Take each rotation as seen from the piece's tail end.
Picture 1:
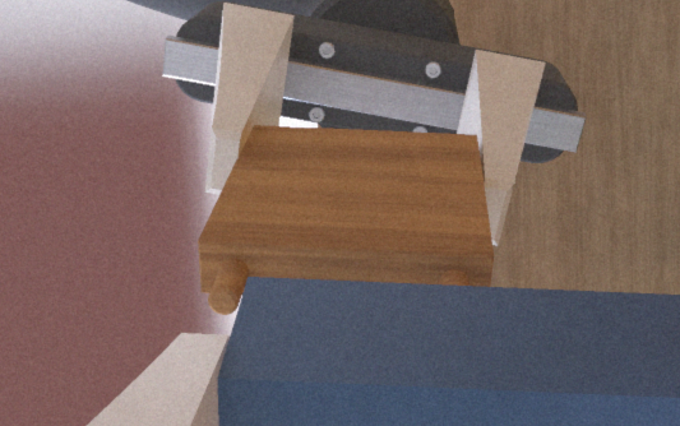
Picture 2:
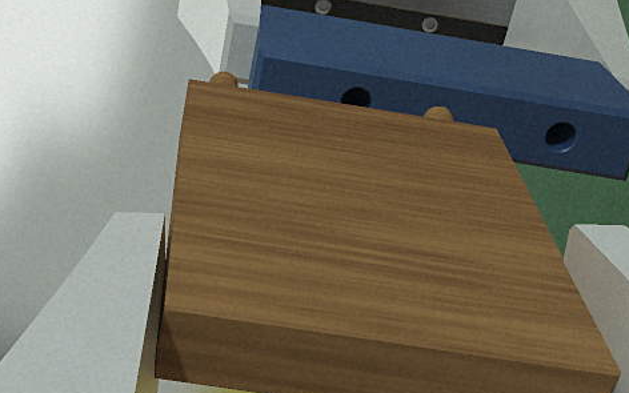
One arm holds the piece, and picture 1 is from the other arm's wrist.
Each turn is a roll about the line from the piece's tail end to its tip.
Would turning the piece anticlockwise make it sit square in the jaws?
Yes
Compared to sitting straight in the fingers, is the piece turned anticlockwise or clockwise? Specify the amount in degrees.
Clockwise, 8 degrees
